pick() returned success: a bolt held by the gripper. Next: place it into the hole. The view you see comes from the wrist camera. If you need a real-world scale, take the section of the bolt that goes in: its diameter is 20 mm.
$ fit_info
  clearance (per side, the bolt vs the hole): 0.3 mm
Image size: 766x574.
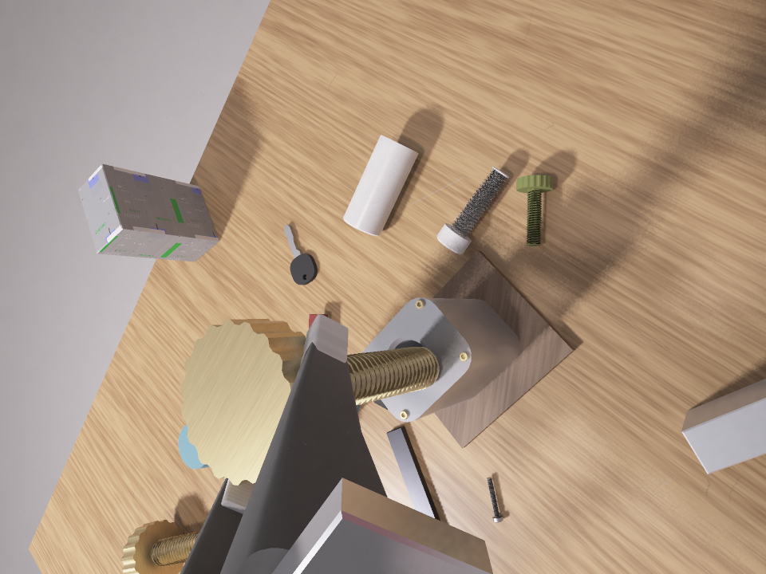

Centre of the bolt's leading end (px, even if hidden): [421, 367]
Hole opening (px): [408, 361]
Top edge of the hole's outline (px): [403, 340]
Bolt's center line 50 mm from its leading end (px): [356, 378]
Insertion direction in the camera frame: [0.52, 0.02, 0.85]
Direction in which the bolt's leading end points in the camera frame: [0.55, 0.03, 0.83]
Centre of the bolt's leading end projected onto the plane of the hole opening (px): [423, 367]

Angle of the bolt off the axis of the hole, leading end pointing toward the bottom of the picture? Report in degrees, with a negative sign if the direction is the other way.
1

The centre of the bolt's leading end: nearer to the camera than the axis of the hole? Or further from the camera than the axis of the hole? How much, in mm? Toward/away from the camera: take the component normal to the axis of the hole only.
Nearer, 7.5 mm

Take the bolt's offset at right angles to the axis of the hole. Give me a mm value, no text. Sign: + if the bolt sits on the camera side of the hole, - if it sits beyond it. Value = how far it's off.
7.5

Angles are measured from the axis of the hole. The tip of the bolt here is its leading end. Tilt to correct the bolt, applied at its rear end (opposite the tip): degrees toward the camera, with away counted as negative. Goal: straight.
2°

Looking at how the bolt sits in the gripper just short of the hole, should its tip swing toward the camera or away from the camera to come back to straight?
Its tip should swing 2° away from the camera.
